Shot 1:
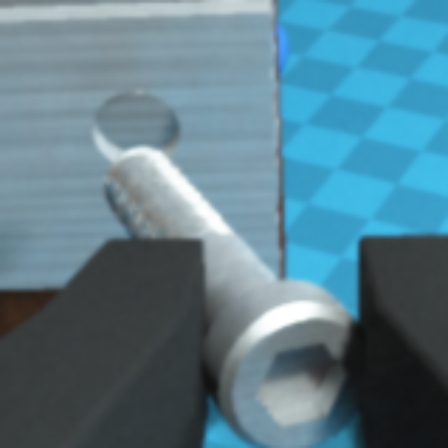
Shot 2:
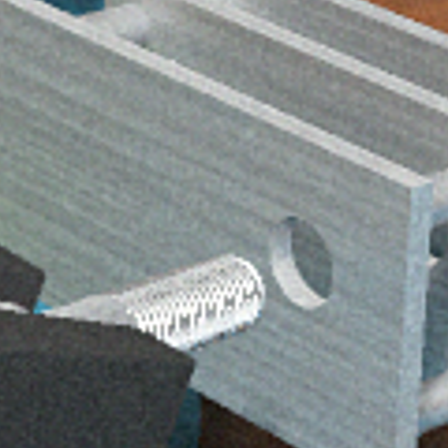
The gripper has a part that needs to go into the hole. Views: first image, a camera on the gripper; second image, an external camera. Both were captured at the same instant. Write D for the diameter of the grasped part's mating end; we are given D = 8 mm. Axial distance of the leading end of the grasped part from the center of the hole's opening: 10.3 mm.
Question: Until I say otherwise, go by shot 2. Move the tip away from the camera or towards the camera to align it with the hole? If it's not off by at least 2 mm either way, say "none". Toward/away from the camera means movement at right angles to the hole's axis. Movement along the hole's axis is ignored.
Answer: none
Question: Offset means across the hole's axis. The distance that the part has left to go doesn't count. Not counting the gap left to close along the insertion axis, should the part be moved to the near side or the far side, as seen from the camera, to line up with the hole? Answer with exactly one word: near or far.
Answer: far
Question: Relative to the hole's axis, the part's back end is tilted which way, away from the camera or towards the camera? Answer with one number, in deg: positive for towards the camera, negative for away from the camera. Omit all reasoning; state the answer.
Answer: +24
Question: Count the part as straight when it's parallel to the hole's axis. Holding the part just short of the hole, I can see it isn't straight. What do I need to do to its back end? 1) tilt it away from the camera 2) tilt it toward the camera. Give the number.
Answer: 1
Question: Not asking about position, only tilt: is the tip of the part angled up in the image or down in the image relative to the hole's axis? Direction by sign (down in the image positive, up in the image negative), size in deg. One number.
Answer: 0
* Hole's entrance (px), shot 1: (136, 130)
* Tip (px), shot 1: (140, 183)
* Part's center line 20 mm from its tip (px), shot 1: (196, 253)
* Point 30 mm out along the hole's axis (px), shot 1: (112, 303)
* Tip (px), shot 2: (231, 293)
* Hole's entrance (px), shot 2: (300, 262)
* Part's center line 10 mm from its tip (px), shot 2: (182, 310)
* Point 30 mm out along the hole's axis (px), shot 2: (64, 343)
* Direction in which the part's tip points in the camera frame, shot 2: [0.44, -0.16, 0.88]
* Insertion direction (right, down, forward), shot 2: [0.74, -0.26, 0.62]
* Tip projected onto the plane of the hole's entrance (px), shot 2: (308, 266)
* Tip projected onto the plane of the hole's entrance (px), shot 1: (146, 131)
